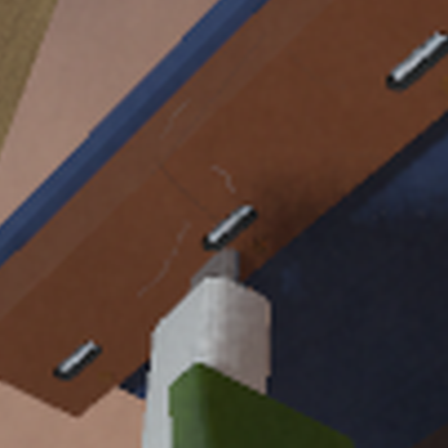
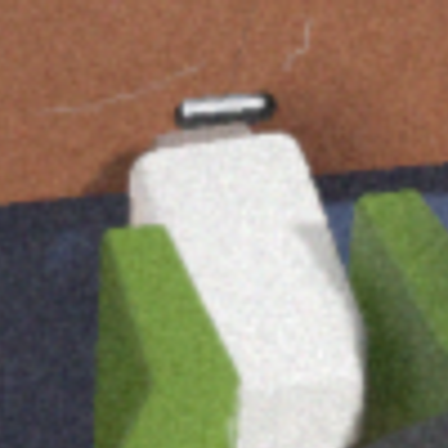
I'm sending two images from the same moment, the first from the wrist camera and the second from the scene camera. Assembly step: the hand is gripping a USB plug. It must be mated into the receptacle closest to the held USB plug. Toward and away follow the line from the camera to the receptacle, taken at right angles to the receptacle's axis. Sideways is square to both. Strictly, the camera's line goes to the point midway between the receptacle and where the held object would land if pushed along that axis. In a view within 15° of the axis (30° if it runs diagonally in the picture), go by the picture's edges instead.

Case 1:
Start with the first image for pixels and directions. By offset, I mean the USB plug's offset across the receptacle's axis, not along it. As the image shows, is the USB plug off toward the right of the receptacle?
No
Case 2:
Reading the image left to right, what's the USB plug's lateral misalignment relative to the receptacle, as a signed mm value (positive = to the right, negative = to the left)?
-1.6 mm
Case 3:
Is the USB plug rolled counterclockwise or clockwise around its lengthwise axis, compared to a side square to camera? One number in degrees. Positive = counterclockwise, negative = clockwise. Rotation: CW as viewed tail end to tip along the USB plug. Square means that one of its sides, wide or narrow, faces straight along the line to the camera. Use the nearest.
-29.9
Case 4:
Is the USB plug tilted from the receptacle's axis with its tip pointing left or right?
right
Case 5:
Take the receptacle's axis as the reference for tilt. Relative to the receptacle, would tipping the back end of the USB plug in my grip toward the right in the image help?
Yes
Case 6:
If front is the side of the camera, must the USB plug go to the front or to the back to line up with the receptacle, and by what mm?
To the front, 2.5 mm.
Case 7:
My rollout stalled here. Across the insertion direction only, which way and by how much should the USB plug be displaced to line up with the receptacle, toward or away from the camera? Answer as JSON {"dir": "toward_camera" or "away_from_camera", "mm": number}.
{"dir": "toward_camera", "mm": 2.5}
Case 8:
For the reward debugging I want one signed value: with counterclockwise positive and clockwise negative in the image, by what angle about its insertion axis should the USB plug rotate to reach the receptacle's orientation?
-5.7°
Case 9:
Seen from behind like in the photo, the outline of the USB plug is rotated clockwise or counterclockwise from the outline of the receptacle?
counterclockwise
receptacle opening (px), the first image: (229, 229)
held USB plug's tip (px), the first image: (215, 267)
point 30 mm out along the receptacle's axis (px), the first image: (230, 446)
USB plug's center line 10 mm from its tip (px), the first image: (209, 337)
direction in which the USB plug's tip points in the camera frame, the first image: [0.12, -0.73, 0.67]
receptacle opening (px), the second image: (225, 111)
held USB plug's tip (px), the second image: (200, 141)
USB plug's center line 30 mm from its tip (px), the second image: (269, 352)
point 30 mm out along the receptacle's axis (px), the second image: (320, 321)
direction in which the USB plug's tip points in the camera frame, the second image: [-0.14, -0.72, 0.68]
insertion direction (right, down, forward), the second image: [-0.21, -0.72, 0.66]
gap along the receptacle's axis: 0.36 cm
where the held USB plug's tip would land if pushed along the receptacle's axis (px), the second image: (190, 117)
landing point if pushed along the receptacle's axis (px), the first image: (215, 244)
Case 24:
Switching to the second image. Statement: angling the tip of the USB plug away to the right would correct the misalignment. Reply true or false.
false
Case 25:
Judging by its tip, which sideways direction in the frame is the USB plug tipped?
Right
